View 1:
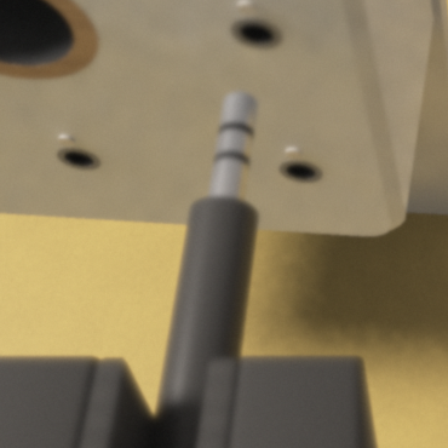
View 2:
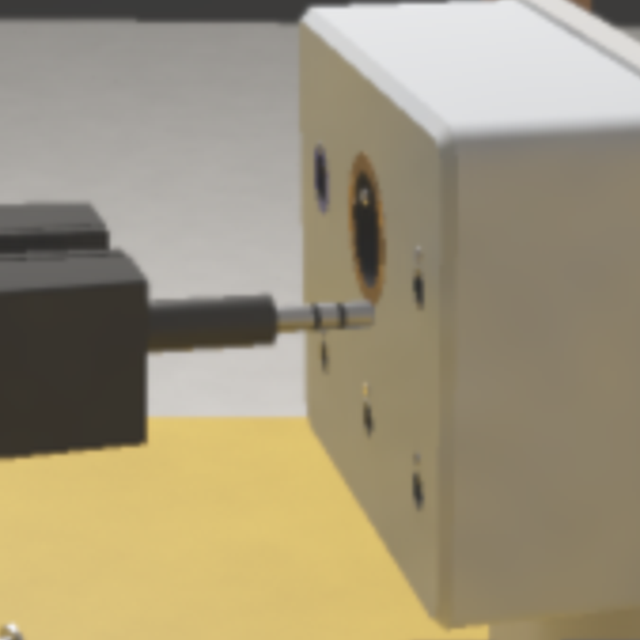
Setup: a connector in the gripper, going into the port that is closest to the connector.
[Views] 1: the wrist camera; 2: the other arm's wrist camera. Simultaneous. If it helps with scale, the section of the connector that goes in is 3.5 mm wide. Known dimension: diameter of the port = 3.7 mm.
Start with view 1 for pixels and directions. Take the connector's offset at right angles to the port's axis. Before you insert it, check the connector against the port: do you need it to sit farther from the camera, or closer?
Closer
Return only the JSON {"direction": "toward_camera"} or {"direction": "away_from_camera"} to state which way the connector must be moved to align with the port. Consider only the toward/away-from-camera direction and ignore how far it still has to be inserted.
{"direction": "toward_camera"}
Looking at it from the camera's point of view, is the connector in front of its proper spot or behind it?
behind
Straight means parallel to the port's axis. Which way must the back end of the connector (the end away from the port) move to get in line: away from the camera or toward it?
Away from the camera
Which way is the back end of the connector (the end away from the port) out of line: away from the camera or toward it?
Toward it
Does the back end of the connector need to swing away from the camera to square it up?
Yes
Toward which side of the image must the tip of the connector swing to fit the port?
Right
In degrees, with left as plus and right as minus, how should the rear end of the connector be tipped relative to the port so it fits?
+4°
